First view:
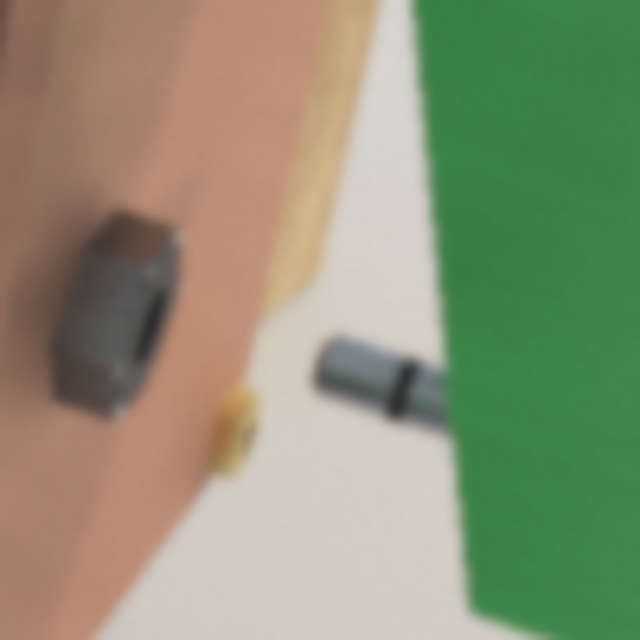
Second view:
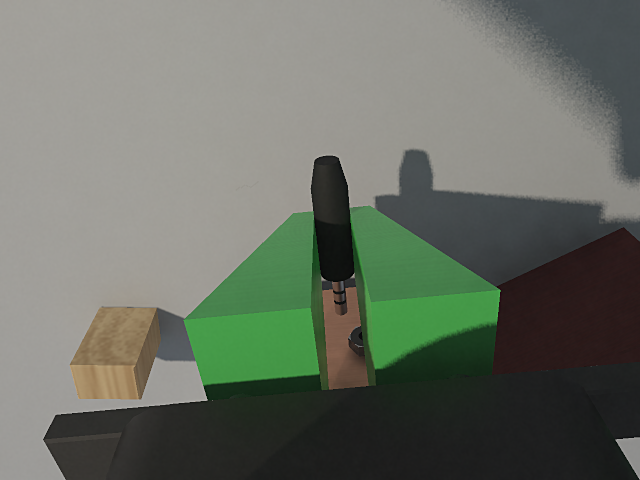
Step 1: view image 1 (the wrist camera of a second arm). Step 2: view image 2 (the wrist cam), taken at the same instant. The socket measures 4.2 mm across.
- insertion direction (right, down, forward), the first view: [-0.93, -0.30, 0.20]
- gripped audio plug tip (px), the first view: [318, 362]
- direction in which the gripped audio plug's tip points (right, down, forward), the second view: [0.10, 0.85, 0.52]
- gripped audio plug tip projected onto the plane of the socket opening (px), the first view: [181, 317]
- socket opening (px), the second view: [365, 335]
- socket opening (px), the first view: [149, 326]
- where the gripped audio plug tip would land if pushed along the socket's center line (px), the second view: [343, 332]
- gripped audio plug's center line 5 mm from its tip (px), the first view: [412, 393]
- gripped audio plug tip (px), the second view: [341, 312]
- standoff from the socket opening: 7.4 mm
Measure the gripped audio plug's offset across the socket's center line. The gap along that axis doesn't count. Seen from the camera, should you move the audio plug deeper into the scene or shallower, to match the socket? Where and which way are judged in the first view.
Shallower
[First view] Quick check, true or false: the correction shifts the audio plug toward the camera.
True
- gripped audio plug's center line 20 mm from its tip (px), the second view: [335, 253]
